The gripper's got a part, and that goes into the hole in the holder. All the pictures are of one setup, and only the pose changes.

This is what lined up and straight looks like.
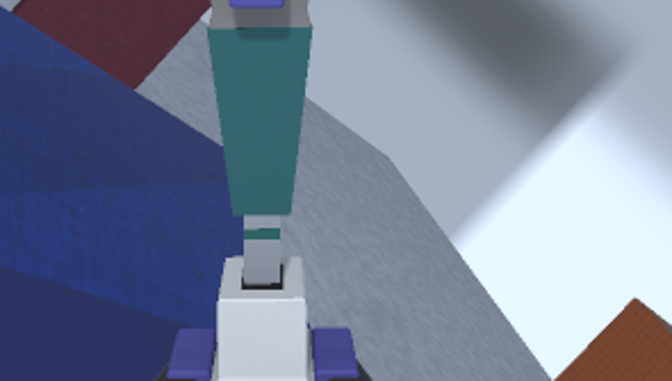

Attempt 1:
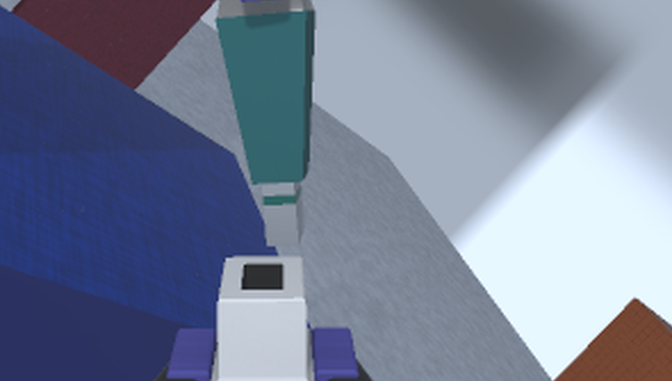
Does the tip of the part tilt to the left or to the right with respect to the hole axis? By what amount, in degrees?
4 deg right
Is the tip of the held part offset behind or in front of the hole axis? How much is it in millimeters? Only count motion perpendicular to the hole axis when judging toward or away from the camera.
15.9 mm behind
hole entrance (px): x=262, y=276
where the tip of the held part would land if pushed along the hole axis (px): x=286, y=244

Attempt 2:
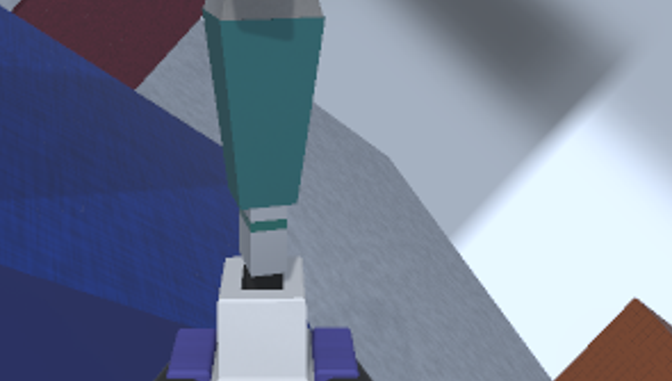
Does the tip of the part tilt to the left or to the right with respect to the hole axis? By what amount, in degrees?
0 deg
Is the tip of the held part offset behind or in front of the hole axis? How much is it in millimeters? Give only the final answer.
1.5 mm in front
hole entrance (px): x=262, y=276
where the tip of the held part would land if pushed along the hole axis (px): x=262, y=279

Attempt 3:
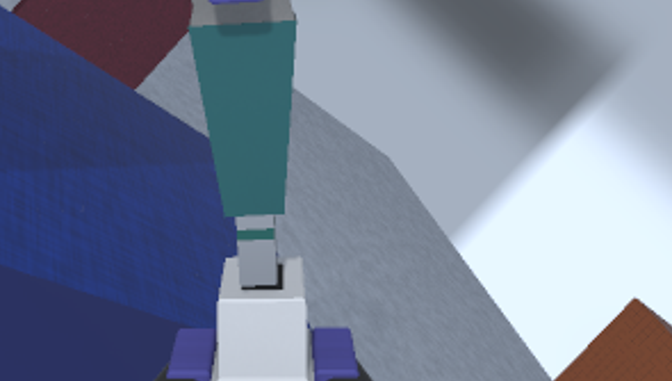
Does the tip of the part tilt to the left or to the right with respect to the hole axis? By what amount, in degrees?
3 deg right
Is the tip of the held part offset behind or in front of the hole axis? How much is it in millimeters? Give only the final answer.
3.6 mm in front
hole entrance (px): x=262, y=276
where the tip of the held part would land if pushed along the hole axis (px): x=259, y=284

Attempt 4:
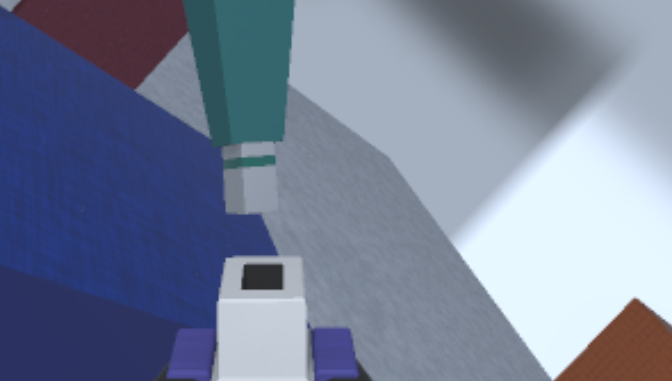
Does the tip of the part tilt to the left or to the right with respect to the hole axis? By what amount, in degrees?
3 deg right
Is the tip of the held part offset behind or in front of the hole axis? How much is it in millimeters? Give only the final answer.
0.1 mm in front
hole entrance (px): x=262, y=276
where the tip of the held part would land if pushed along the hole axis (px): x=252, y=276

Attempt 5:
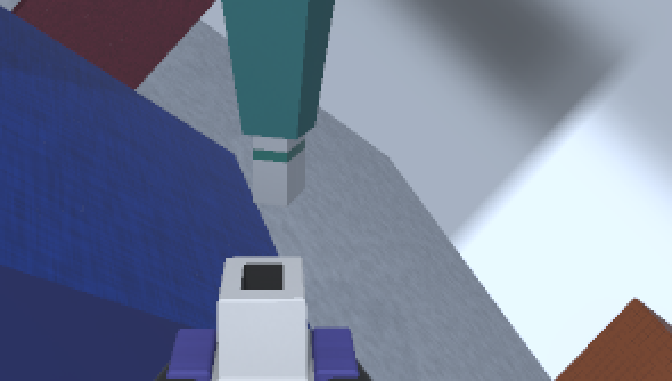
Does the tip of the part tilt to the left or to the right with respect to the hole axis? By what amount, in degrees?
1 deg left
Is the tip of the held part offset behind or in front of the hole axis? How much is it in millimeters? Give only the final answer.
1.2 mm in front
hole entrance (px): x=262, y=276
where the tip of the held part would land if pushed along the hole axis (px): x=280, y=278
